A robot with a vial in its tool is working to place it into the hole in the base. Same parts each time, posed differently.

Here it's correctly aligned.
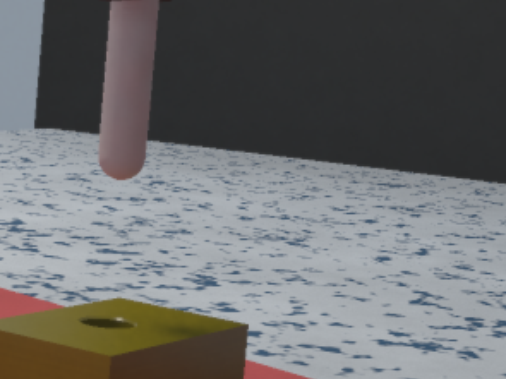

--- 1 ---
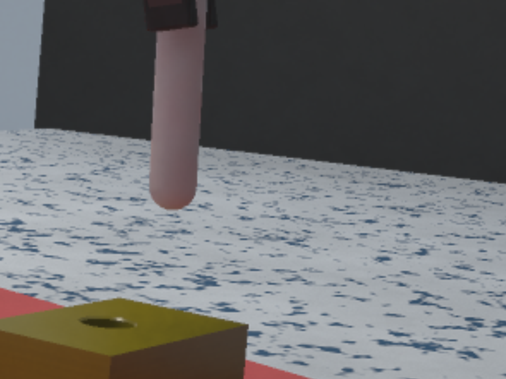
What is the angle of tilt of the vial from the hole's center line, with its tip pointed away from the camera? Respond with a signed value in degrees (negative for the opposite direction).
-2.2

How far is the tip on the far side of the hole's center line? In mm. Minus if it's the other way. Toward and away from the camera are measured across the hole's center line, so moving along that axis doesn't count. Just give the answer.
-2.5
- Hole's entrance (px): (107, 322)
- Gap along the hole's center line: 22.6 mm

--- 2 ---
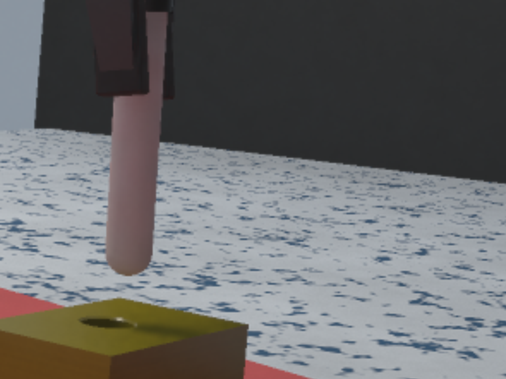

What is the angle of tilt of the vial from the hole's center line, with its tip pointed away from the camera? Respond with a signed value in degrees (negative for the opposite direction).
4.5

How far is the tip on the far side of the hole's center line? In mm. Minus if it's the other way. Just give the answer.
-1.2
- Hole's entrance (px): (107, 322)
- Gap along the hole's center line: 9.5 mm

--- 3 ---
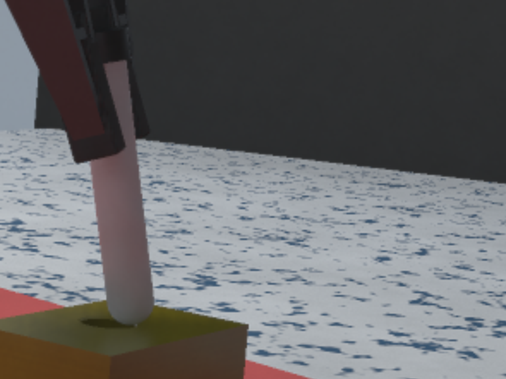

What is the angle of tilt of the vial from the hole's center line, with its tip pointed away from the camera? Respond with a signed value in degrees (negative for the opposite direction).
4.0

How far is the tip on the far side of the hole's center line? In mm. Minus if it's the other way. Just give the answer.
-1.0
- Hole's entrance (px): (107, 322)
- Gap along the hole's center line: 0.3 mm

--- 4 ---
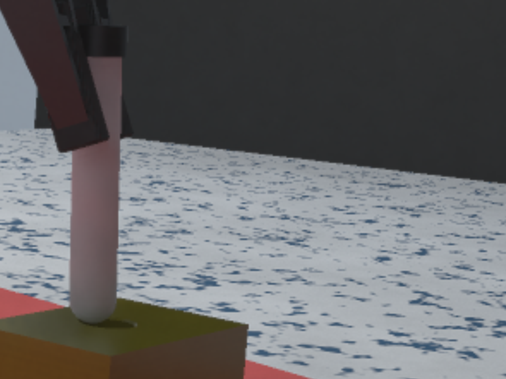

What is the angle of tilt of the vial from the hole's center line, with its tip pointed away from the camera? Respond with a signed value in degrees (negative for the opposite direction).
1.2

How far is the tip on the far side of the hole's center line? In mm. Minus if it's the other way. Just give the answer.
-2.4
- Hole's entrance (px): (107, 322)
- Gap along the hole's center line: 0.2 mm

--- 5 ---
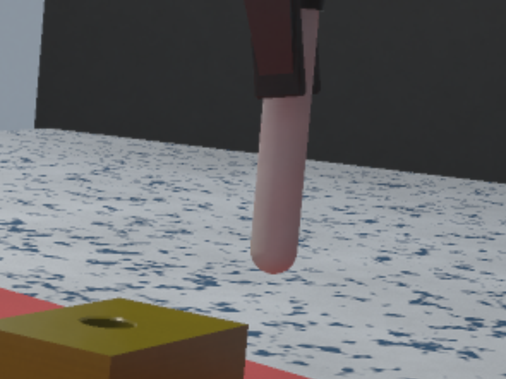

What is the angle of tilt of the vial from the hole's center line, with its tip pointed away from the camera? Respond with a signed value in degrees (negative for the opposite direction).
0.0
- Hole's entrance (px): (107, 322)
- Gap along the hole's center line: 11.9 mm

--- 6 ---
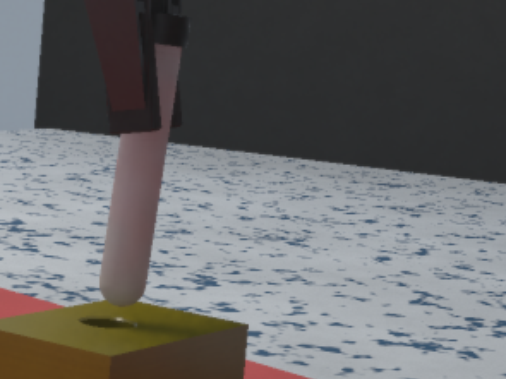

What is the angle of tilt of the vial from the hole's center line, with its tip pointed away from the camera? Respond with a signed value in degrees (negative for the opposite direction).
0.9

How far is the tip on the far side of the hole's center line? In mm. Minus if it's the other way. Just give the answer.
-0.5
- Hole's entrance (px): (107, 322)
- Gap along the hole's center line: 3.4 mm

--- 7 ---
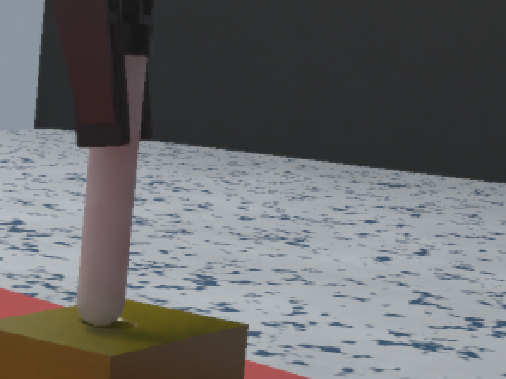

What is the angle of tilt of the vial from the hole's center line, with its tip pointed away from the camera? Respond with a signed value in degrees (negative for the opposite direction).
0.0

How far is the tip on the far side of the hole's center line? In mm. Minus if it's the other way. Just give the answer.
-8.3
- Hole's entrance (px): (107, 322)
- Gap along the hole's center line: 1.0 mm
